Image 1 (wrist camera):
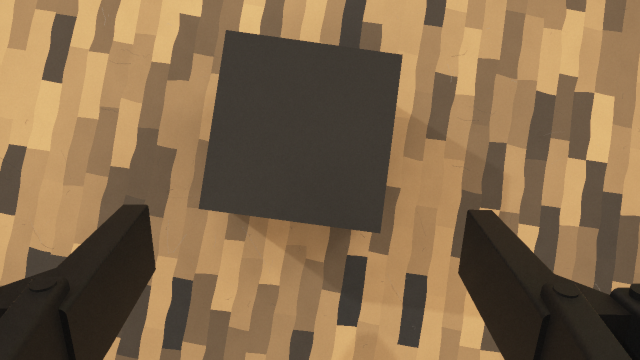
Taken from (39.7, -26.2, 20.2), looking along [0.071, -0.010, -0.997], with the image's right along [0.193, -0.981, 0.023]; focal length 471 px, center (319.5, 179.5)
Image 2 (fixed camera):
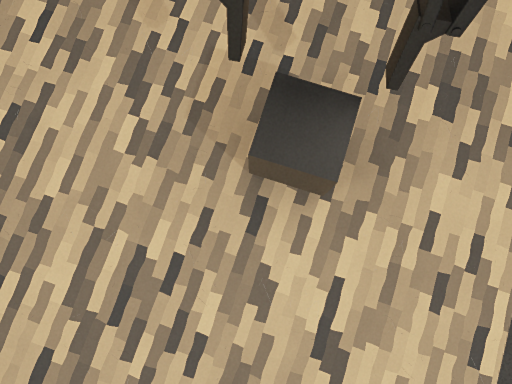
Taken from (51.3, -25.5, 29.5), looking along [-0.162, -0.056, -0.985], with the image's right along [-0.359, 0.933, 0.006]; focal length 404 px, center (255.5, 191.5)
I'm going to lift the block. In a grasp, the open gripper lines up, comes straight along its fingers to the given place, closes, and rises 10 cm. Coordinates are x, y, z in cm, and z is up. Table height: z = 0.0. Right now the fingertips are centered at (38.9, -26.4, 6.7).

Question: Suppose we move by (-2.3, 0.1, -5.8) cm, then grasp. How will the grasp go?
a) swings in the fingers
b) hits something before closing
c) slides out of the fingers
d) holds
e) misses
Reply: e

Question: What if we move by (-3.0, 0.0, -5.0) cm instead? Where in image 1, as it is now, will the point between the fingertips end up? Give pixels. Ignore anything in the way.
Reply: (293, 309)

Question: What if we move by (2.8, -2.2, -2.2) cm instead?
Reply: (388, 167)

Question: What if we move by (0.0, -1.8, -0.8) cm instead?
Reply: (366, 250)

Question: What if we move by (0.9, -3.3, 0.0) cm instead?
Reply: (426, 233)

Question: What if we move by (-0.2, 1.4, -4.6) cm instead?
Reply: (272, 230)
